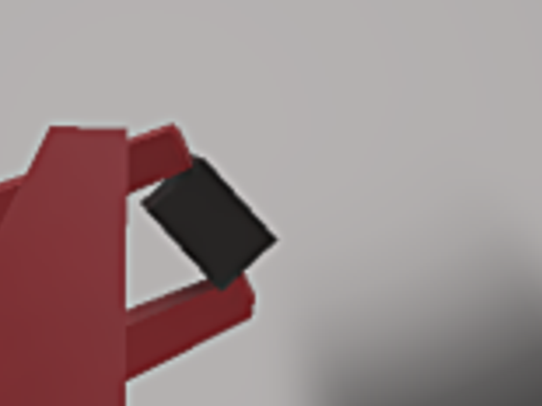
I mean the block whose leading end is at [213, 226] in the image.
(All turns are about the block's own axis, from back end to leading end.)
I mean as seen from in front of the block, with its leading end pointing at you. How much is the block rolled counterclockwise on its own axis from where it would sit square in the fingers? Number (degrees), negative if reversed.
18

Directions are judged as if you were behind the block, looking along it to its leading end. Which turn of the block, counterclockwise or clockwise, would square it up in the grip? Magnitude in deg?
18° counterclockwise

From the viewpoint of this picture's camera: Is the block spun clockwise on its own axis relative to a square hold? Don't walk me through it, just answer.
No

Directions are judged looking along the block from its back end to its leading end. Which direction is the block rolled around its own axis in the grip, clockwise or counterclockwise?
Clockwise
